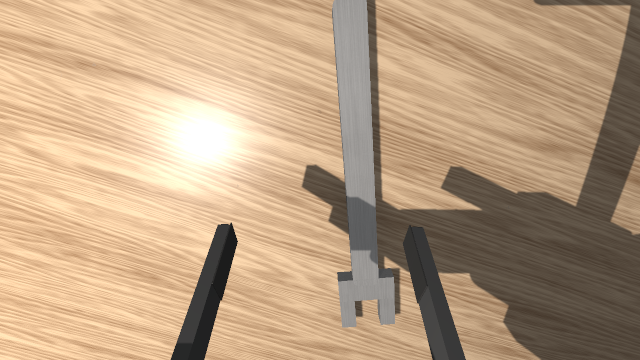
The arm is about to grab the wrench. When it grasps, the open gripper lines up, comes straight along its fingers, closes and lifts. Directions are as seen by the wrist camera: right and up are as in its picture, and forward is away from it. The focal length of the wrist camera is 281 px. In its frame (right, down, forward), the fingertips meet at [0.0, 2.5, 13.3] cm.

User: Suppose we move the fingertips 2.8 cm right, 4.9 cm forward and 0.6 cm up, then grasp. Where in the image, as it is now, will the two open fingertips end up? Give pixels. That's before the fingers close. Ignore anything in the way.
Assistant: [301, 209] and [425, 211]

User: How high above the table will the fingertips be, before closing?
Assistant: 1.7 cm

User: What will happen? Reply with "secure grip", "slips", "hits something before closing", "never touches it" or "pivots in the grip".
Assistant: never touches it

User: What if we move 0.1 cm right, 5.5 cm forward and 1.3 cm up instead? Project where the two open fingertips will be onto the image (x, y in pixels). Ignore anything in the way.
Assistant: [260, 197] and [381, 198]
